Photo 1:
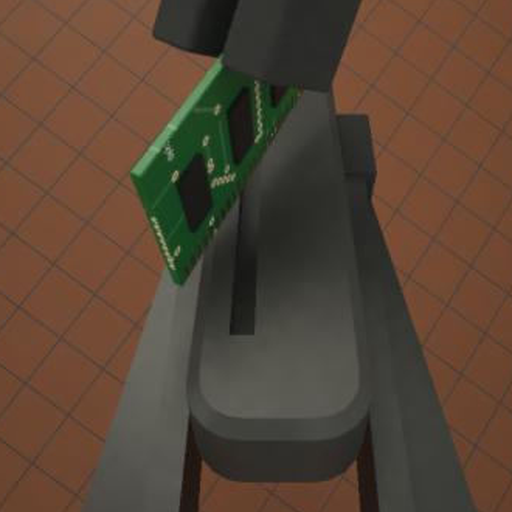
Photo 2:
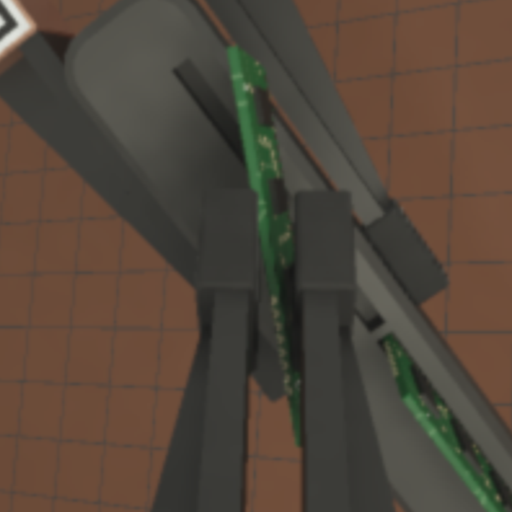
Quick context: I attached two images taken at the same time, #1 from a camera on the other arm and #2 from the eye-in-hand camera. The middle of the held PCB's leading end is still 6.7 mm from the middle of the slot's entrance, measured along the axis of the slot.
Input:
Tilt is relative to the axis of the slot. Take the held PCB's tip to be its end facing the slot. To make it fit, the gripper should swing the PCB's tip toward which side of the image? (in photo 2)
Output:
Left

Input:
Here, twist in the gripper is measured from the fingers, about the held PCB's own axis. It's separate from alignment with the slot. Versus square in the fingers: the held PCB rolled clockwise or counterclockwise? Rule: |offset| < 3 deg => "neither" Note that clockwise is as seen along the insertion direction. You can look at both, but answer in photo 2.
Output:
Counterclockwise

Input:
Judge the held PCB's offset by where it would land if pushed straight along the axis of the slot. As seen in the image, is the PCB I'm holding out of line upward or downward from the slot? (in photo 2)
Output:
downward

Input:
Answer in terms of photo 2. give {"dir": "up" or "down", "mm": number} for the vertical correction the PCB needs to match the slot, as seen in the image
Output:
{"dir": "up", "mm": 4.6}

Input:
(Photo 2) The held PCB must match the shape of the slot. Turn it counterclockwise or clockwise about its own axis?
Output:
Counterclockwise

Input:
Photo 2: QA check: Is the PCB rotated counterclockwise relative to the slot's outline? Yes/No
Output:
No

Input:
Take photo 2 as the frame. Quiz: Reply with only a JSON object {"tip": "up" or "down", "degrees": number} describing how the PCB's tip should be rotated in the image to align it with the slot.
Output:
{"tip": "up", "degrees": 12}

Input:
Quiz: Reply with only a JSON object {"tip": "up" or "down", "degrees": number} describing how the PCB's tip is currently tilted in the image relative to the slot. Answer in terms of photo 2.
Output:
{"tip": "down", "degrees": 12}

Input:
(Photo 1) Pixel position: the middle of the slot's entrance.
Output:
[249, 195]

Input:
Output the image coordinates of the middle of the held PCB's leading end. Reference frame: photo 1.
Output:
[260, 154]

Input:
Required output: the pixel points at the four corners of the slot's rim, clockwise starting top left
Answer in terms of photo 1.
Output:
[246, 105], [263, 105], [254, 334], [229, 334]

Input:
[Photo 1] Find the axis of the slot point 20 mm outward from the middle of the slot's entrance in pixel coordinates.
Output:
[245, 108]

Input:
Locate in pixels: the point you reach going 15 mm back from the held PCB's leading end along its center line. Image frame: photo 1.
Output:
[256, 99]

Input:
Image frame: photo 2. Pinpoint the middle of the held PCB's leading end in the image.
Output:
[289, 236]

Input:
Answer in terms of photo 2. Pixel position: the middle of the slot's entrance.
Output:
[283, 202]

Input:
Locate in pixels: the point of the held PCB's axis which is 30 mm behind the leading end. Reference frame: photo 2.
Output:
[268, 250]

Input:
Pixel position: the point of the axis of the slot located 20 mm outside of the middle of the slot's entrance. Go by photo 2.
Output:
[285, 231]

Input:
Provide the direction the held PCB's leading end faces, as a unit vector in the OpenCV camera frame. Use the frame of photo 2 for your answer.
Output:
[0.12, -0.12, 0.98]

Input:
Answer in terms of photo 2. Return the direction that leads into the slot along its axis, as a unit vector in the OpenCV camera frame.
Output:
[0.00, -0.32, 0.95]

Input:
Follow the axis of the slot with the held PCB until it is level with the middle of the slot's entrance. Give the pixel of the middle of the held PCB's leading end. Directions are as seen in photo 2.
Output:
[288, 226]

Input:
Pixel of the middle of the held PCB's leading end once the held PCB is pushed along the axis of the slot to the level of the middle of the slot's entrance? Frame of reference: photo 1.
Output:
[261, 180]
